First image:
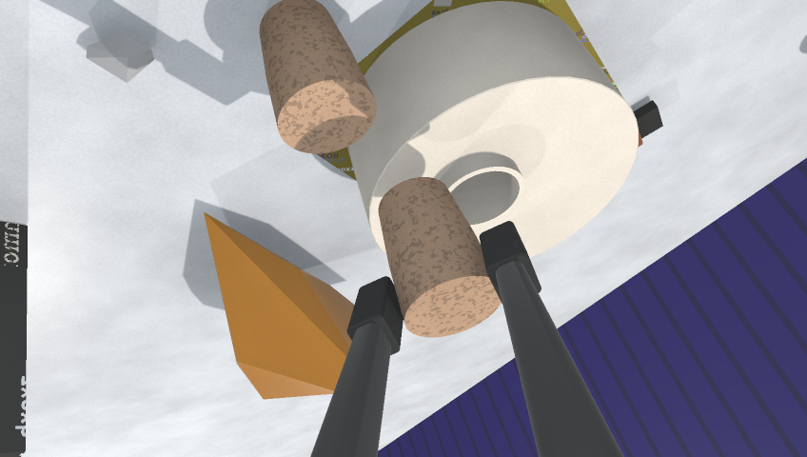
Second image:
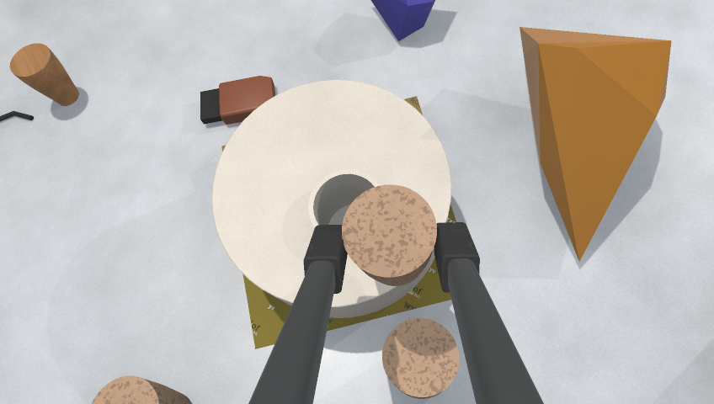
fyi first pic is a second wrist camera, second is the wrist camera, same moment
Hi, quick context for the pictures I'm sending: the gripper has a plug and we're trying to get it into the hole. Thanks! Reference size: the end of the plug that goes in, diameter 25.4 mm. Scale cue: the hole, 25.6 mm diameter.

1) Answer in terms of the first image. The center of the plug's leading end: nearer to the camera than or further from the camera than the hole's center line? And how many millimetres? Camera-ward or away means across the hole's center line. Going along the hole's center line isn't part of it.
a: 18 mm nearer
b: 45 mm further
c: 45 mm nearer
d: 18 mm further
a
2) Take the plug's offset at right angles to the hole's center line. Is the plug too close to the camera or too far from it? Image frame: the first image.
Too close
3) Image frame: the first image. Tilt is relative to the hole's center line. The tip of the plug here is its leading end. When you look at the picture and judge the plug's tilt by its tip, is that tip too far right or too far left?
The tip is too far left.
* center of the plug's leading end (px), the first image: (414, 204)
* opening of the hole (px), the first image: (482, 199)
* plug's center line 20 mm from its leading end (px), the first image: (434, 255)
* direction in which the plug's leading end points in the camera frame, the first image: [-0.27, -0.74, 0.62]
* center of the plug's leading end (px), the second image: (395, 254)
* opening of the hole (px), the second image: (346, 205)
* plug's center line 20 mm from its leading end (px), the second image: (392, 242)
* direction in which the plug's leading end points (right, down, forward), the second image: [0.12, 0.29, 0.95]
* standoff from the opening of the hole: 6 mm
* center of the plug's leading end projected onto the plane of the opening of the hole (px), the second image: (395, 258)
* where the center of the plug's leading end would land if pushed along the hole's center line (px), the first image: (408, 189)
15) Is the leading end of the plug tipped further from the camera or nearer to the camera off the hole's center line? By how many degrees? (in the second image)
further, 1.0°
